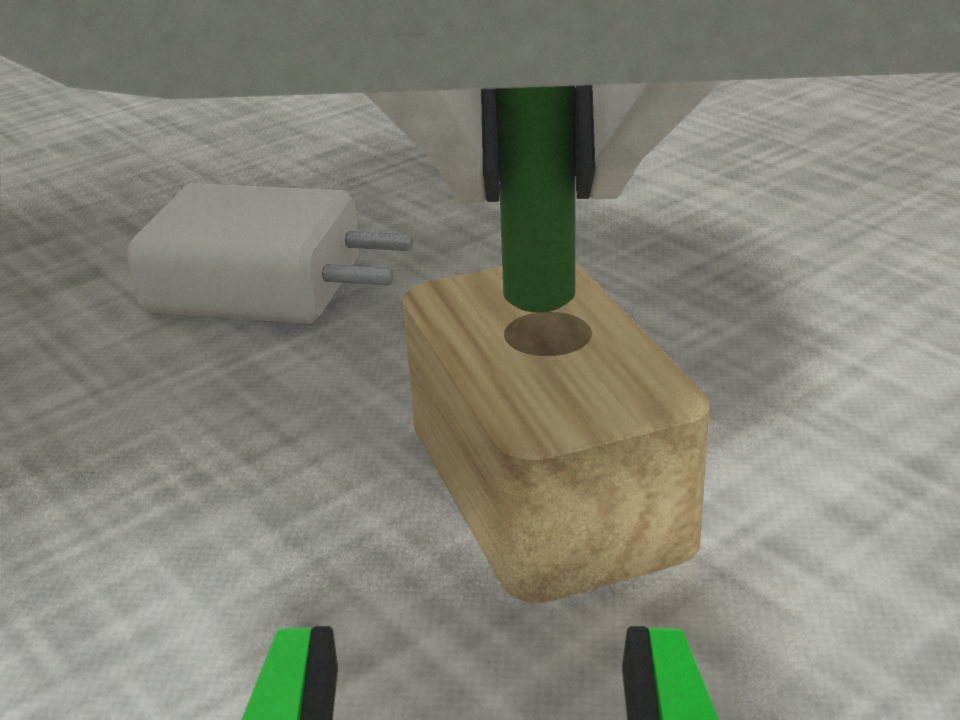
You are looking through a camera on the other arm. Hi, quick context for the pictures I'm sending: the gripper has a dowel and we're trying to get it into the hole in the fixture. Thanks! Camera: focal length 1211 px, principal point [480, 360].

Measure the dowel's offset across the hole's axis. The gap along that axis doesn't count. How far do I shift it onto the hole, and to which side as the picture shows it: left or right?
1.4 mm to the right

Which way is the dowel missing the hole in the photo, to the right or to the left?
It's missing it to the left.

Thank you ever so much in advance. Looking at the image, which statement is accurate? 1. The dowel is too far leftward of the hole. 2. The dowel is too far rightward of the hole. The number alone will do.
1

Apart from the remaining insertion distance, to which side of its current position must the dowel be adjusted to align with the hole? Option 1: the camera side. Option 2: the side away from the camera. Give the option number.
2

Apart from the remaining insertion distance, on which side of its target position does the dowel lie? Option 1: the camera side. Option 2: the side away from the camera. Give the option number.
1
